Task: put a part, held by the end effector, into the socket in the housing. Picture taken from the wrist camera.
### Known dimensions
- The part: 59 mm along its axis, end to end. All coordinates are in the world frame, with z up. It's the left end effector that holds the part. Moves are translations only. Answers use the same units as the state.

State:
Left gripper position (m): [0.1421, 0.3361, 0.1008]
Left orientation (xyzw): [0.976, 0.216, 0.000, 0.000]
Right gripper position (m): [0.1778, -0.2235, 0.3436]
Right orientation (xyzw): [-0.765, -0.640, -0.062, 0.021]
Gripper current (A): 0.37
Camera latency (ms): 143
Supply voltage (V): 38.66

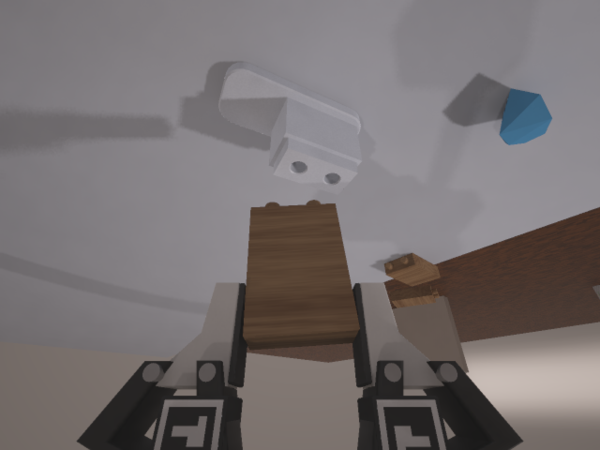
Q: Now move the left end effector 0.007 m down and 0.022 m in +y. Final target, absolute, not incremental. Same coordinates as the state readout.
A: [0.1421, 0.3581, 0.0938]
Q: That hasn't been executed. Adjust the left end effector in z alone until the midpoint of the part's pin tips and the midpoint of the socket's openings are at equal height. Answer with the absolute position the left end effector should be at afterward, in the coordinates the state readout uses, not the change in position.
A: [0.1421, 0.3361, 0.0823]
